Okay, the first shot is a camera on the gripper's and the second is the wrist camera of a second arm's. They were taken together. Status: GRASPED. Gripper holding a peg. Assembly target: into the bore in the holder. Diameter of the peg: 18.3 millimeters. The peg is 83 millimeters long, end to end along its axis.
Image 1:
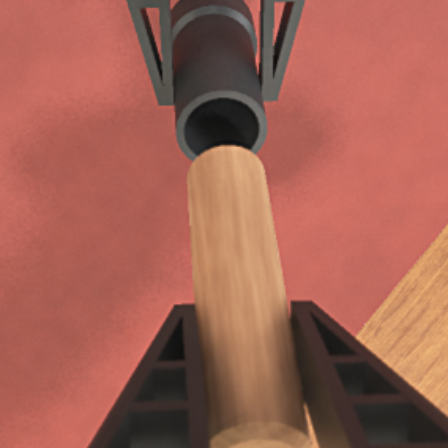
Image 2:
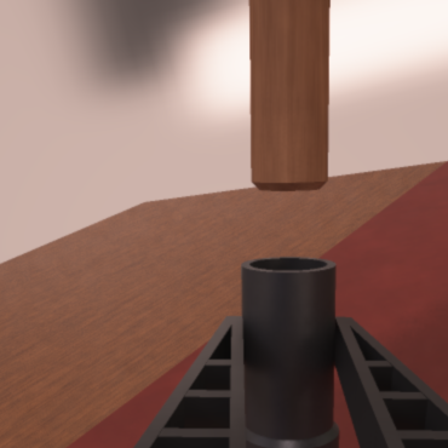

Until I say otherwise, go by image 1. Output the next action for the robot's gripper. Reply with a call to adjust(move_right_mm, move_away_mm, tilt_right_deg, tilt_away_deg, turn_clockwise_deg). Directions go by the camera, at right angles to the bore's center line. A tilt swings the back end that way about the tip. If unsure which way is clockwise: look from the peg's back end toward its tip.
adjust(0.3, 0.1, 0, 0, 0)
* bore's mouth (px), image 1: (221, 131)
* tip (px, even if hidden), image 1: (225, 173)
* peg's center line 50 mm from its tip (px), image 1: (242, 325)
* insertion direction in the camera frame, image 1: [-0.02, -0.69, 0.72]
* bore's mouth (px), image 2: (288, 264)
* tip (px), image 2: (289, 189)
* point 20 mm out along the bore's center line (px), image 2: (288, 181)
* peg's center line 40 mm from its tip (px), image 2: (289, 11)
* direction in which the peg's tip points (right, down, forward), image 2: [0.02, 0.98, 0.20]
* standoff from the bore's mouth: 18.1 mm
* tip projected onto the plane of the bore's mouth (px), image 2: (289, 264)
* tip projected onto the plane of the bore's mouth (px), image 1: (220, 131)
